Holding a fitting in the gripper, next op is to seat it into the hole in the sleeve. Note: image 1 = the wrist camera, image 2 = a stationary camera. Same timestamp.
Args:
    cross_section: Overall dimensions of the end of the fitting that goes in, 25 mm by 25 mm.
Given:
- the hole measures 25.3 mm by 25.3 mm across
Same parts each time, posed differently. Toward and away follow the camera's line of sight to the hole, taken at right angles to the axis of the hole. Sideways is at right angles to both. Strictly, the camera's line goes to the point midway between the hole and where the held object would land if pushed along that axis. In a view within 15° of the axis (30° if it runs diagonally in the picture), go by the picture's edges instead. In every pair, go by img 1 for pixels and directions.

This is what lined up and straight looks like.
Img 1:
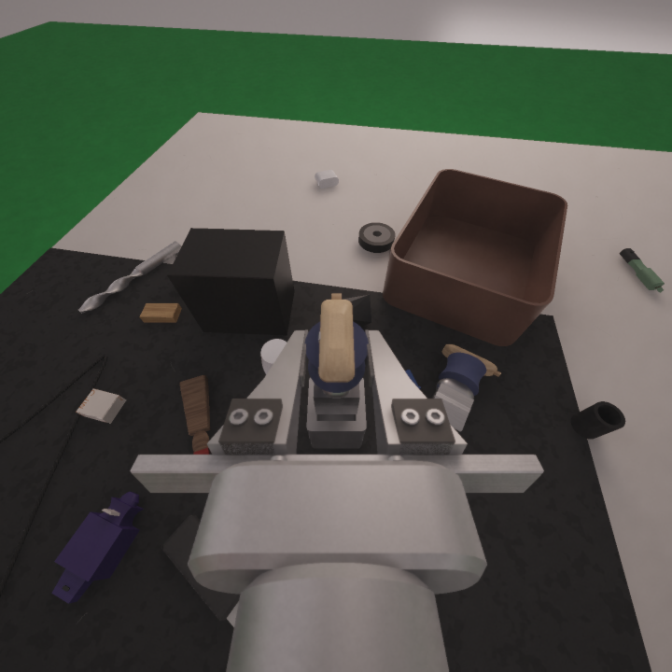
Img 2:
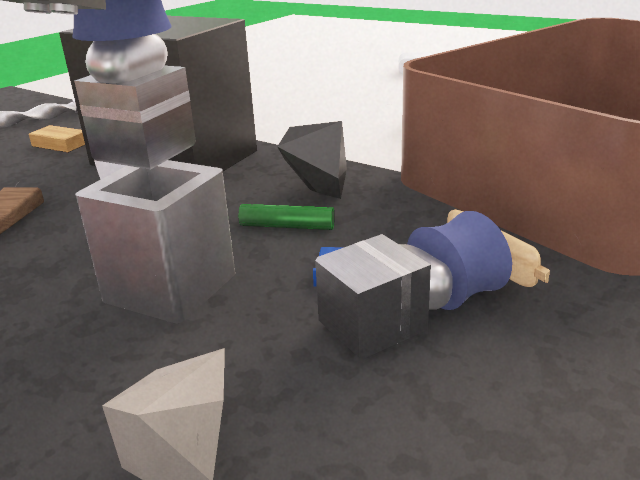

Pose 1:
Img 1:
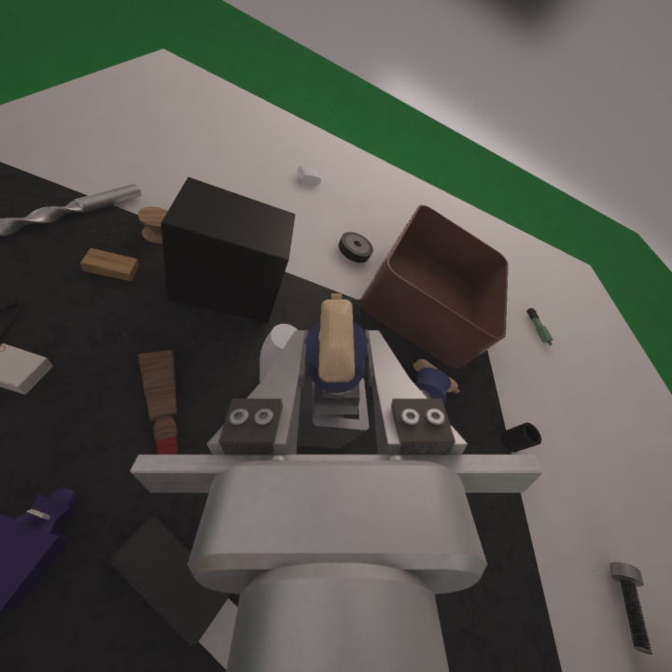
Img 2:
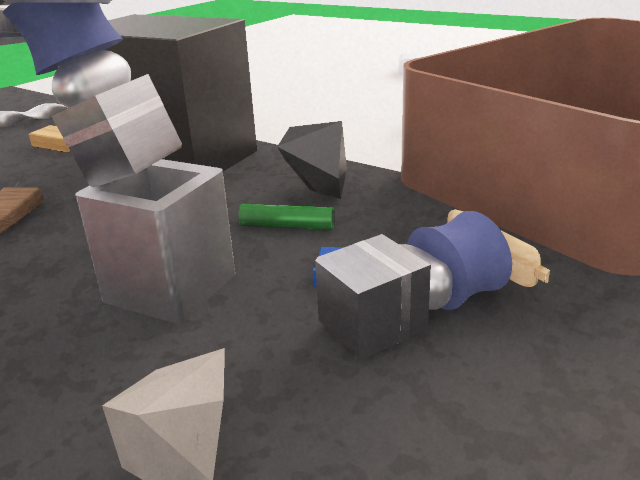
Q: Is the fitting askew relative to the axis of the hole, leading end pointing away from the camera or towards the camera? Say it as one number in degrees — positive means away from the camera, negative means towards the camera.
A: 16

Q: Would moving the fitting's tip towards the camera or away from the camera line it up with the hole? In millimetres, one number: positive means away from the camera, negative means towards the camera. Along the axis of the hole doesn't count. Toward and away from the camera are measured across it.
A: 3.4

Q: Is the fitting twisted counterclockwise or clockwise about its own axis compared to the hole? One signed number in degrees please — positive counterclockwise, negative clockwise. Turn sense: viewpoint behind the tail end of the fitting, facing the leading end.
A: -2

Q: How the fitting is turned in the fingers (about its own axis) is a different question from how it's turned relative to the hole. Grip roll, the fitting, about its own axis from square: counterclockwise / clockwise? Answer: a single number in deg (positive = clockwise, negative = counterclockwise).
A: 0
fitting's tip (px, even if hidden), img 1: (336, 395)
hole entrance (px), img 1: (340, 399)

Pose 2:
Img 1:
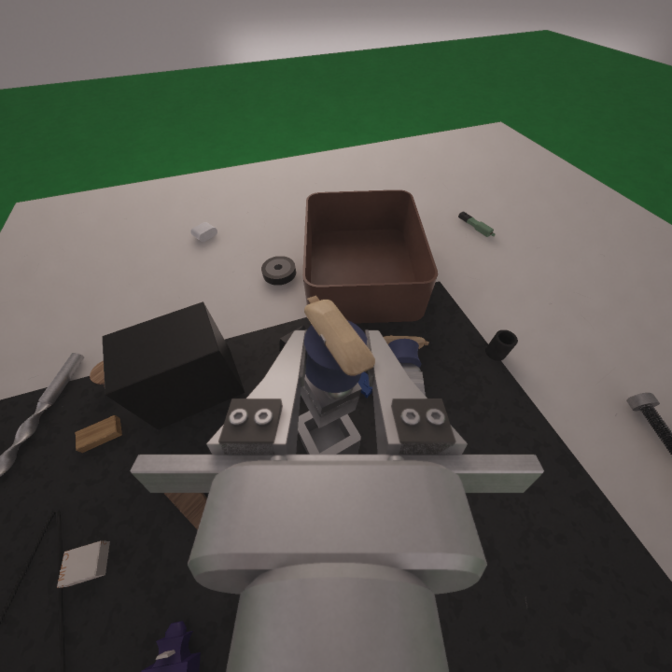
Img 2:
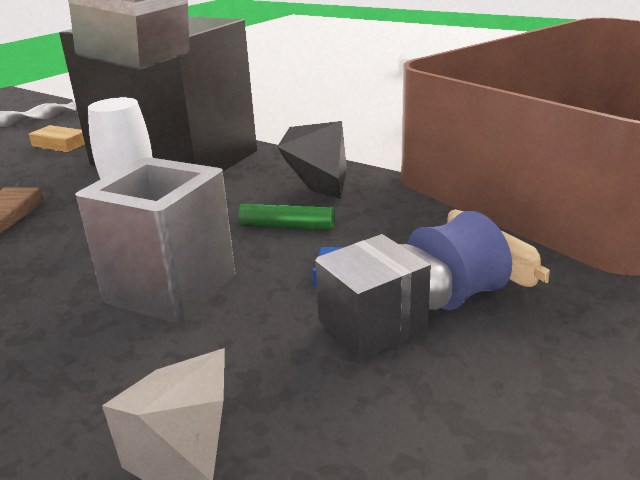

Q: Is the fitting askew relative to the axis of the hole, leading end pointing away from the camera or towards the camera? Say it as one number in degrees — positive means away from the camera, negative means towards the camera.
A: -3

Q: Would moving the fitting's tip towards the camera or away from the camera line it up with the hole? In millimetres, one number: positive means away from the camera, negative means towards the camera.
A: -1.2

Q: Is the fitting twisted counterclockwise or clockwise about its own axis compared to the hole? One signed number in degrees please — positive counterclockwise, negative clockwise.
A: 0

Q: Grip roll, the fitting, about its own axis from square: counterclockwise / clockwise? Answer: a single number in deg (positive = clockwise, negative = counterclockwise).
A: -30
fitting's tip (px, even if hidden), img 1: (327, 402)
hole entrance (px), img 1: (326, 428)

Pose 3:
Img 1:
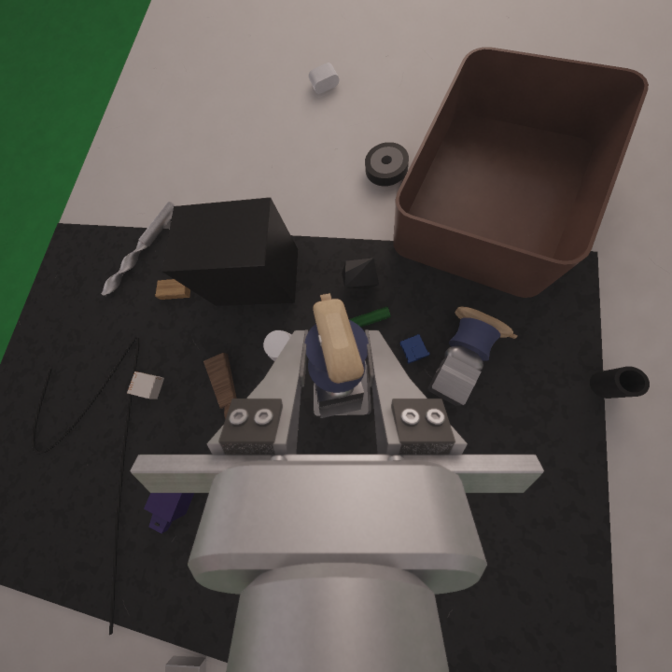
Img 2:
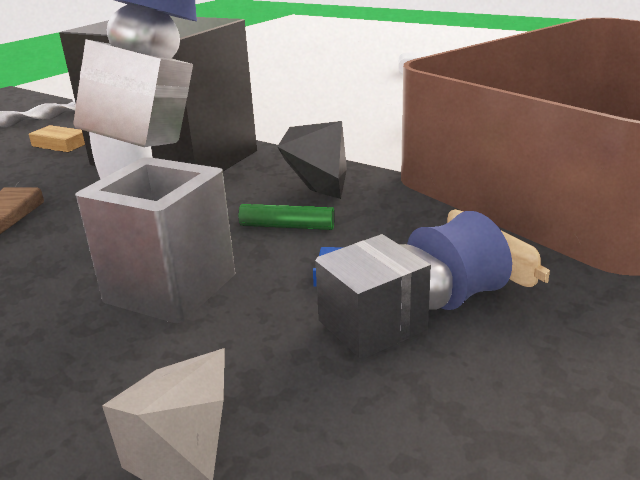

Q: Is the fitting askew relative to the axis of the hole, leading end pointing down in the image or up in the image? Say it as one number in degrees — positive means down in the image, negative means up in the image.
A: 20

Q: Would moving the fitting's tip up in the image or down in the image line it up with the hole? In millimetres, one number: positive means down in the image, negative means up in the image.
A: -7.0

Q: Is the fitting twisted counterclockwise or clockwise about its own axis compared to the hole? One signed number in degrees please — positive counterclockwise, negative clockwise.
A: 13

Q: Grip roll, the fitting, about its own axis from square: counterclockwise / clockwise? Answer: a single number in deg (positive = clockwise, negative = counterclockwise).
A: -13
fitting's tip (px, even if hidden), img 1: (336, 395)
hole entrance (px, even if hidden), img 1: (340, 387)
